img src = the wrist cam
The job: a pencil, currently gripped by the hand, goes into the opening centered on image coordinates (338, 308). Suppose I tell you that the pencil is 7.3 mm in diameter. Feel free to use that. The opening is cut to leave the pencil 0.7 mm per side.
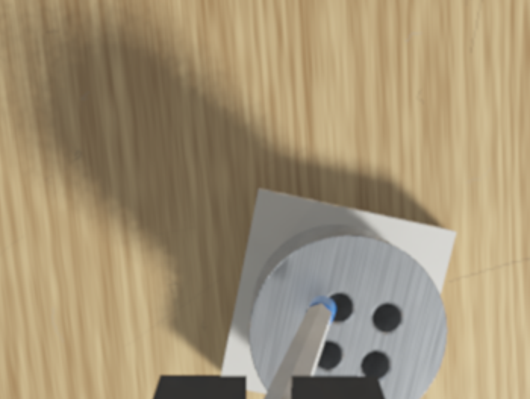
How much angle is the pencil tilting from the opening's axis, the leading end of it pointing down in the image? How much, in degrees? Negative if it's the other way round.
-1.0
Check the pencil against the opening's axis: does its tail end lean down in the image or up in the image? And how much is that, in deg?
down, 1.0°
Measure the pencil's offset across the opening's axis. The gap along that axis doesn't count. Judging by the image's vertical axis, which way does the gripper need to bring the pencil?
Down
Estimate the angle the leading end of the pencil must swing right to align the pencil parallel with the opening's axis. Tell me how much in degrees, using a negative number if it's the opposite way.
-7.3
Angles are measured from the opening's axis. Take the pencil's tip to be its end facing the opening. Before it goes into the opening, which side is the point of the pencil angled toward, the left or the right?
It's angled toward the right.
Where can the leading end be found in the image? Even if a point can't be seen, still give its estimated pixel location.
[322, 308]
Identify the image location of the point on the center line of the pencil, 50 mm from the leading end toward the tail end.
[307, 345]
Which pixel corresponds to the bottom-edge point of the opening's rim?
[338, 323]
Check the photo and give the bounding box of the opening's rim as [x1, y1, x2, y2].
[323, 293, 353, 322]
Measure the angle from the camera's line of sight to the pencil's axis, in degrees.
10.3°
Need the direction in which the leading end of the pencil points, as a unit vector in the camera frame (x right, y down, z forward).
[0.12, -0.26, 0.96]
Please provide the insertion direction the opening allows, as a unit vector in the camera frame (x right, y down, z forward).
[-0.01, -0.25, 0.97]
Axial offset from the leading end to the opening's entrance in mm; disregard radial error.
Can't tell exactly from nearly end-on: probably 4 to 32 mm. A look from the side would settle it.
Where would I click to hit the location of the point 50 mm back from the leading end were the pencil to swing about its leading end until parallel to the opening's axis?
[335, 341]
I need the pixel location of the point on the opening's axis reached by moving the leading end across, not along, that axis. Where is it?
[341, 313]
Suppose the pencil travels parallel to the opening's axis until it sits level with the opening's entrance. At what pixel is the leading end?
[320, 302]
